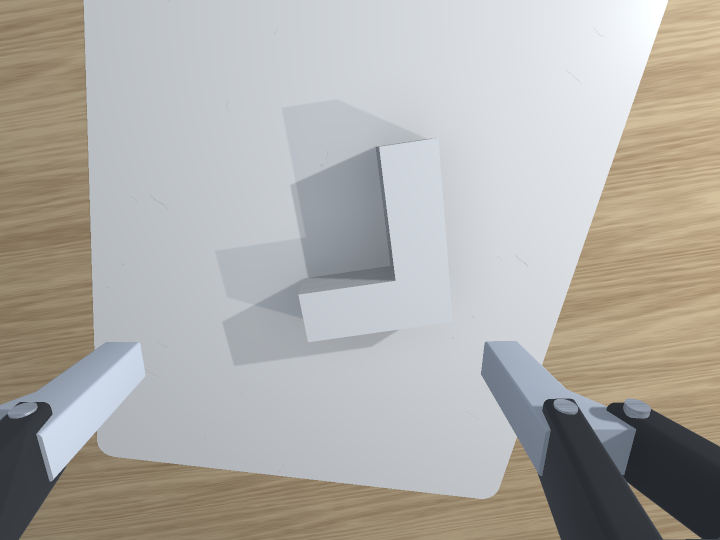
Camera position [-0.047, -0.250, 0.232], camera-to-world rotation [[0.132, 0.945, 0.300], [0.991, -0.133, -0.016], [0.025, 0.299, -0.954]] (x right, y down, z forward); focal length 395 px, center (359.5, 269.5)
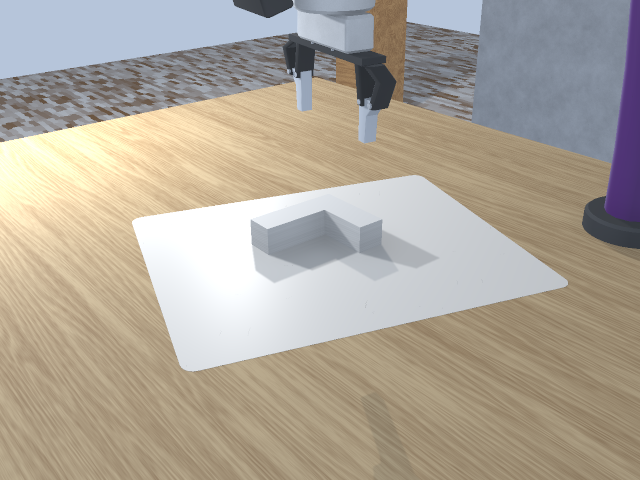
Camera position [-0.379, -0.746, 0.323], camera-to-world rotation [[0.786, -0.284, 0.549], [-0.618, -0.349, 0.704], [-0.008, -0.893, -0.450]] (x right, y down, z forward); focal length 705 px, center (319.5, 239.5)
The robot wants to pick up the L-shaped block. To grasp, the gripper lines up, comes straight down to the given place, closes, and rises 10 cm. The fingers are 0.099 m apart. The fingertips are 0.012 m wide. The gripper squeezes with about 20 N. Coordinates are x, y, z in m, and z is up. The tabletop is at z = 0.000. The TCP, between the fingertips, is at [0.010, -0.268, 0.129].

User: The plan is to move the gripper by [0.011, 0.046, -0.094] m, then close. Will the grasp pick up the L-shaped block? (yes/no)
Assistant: no
